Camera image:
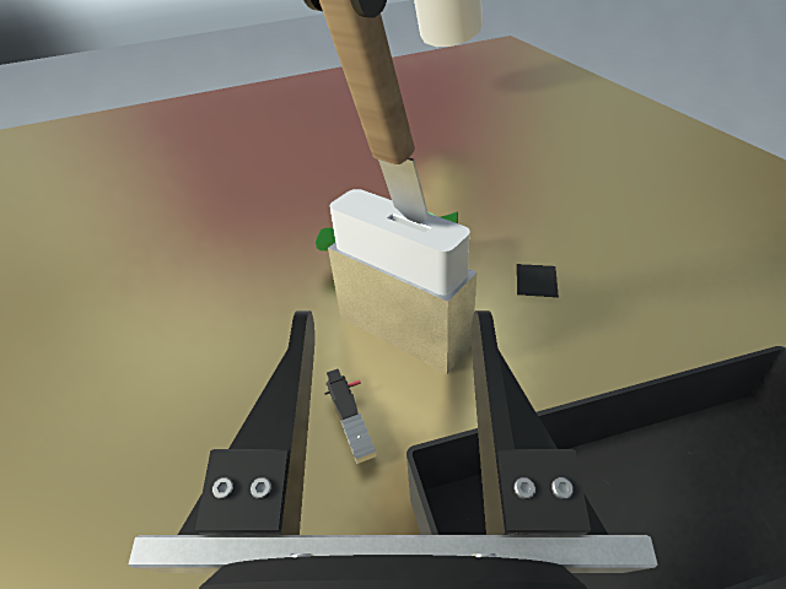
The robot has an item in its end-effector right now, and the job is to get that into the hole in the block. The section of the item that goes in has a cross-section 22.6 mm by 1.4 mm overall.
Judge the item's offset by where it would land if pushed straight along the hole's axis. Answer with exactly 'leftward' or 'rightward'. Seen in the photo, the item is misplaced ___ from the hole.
rightward
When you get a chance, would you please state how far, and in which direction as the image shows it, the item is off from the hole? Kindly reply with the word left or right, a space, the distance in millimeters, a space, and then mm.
right 3 mm
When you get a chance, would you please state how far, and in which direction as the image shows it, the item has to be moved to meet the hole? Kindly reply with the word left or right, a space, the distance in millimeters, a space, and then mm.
left 3 mm
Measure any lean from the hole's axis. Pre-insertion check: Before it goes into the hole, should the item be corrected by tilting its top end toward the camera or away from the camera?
Its top end should be tilted 14° away from the camera.
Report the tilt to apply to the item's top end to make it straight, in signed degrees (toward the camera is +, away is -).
-14°
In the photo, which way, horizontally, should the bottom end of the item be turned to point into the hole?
Left
